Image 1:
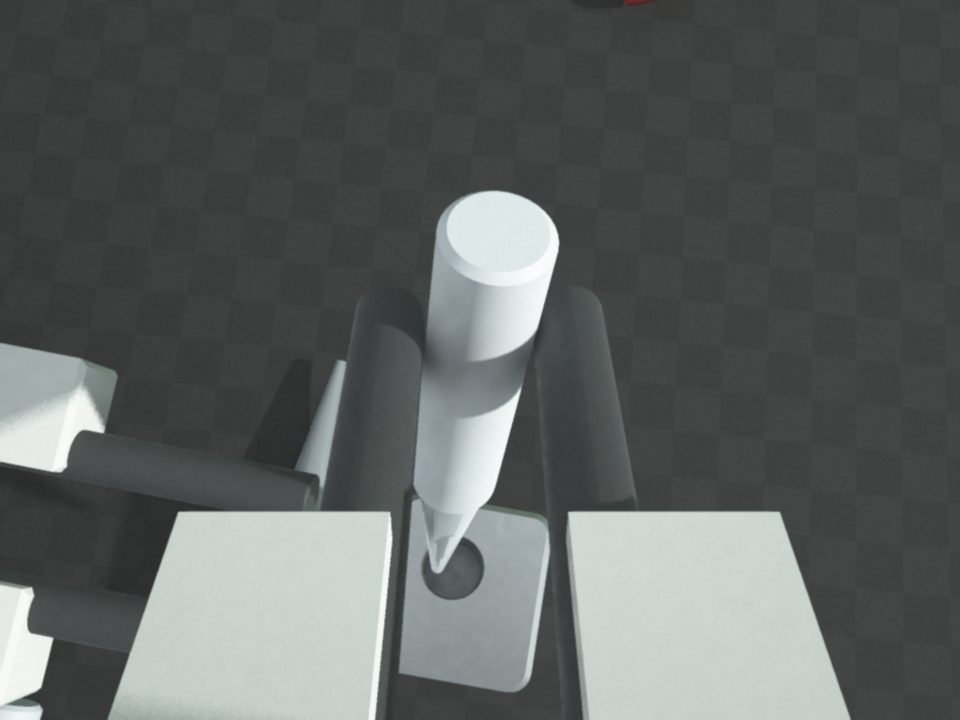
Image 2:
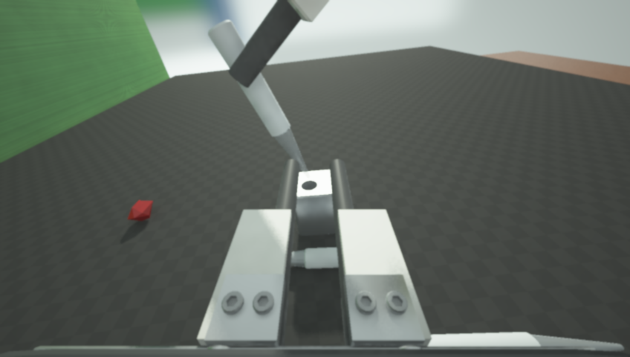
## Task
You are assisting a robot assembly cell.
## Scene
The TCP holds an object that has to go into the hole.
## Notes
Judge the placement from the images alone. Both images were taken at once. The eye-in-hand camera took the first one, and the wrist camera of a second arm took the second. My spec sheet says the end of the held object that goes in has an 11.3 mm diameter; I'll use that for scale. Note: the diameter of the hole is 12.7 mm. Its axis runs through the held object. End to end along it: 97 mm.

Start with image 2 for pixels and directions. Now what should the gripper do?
Swing the object's top 20° to the right and 3° nearer to the camera, pivoting on its tip. Move the object 3 mm further from the camera. Then guide it straight in.
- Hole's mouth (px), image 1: (452, 567)
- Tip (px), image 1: (437, 567)
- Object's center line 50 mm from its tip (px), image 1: (460, 442)
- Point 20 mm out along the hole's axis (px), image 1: (452, 564)
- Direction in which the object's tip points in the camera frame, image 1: [-0.10, 0.54, 0.84]
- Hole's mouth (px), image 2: (309, 185)
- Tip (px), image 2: (308, 177)
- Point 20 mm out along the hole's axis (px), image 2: (306, 162)
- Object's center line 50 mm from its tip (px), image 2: (271, 114)
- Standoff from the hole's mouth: 9 mm
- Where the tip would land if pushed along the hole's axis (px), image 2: (310, 187)
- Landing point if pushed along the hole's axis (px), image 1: (438, 568)
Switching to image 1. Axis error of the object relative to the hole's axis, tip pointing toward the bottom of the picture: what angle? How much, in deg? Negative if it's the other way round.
+19
